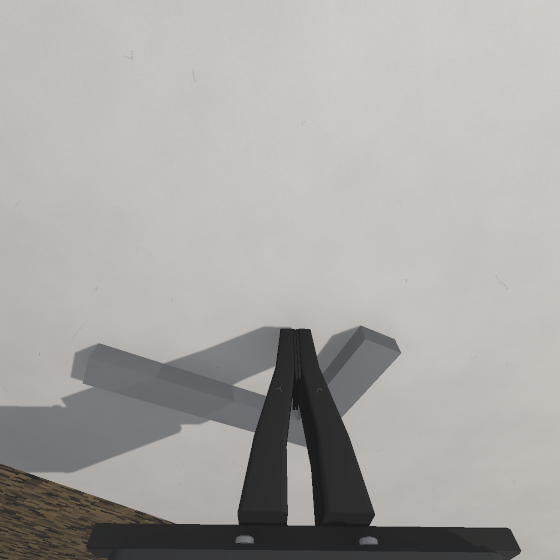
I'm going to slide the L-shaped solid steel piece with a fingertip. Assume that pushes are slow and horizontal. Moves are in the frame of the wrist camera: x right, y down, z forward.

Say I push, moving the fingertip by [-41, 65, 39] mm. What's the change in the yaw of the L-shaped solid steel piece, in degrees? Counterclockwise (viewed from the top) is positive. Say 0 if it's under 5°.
0

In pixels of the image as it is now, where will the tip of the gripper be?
[227, 434]

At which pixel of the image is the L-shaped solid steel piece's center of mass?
[257, 394]
